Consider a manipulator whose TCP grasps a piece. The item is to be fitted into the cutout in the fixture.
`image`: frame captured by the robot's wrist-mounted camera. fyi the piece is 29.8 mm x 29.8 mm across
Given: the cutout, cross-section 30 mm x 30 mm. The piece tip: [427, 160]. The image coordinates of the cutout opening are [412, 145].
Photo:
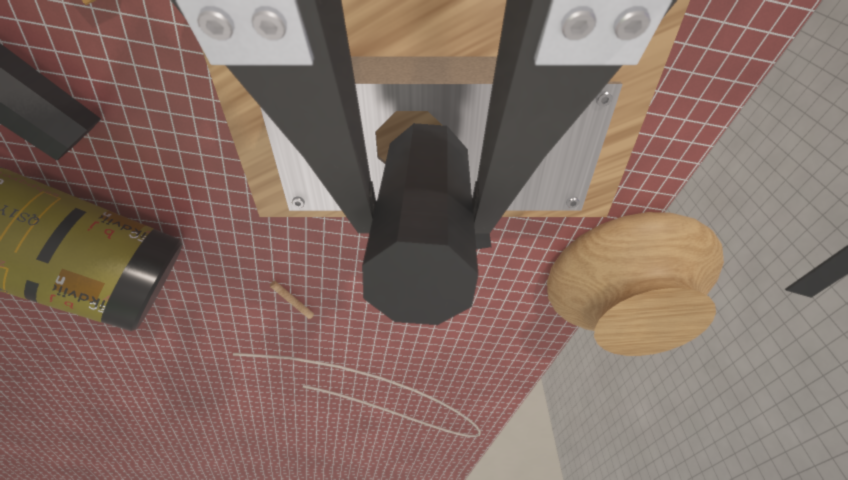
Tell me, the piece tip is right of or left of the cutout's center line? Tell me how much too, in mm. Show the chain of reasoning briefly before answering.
Tip at [427, 160], cutout at [412, 145]
Gap along the axis ≈ 12.5 mm
Pushed straight in, it lands at [427, 143]
Its miss has a component of 15.0 px right
Scale that way ≈ 2.43 px/mm
Offset = 15.0 / 2.43 = 6.2 mm
So: right, 6.2 mm

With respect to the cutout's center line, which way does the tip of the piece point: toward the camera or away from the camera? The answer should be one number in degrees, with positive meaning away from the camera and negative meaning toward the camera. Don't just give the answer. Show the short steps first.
If it were straight, the piece would be seen about 33° from end-on
It's seen about 28° from end-on
Its back end leans 33 - 28 = 5° toward the camera, so its tip points away from the camera
So: +5

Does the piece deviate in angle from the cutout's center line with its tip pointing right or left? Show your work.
Tip at [427, 160]
50 mm back along its center line: [422, 241]
If it were straight, that would be at [428, 250]
The difference has a component of 6.8 px left
At about 3.31 px/mm, that's 6.8 / 3.31 = 2.1 mm
Its back end leans asin(2.1 / 50) = 2° that way, so its tip points right
So: right

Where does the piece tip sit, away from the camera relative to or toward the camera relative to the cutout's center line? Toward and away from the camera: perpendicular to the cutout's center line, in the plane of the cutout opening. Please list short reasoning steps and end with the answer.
Tip at [427, 160], cutout at [412, 145]
Gap along the axis ≈ 12.5 mm
Pushed straight in, it lands at [427, 143]
Its miss has a component of 1.6 px toward the camera
Scale that way ≈ 2.14 px/mm
Offset = 1.6 / 2.14 = 0.7 mm
So: toward
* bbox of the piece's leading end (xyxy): [389, 123, 467, 193]
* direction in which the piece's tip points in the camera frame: [0.04, -0.63, 0.78]
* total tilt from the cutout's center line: 5 deg
